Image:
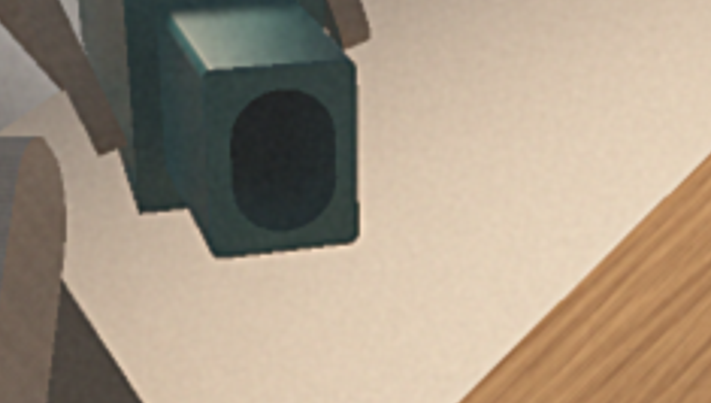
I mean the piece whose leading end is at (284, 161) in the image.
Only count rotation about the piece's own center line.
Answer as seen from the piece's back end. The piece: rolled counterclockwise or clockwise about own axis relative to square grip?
counterclockwise

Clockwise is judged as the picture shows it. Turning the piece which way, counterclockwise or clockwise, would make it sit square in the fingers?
counterclockwise

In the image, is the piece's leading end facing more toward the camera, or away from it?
toward
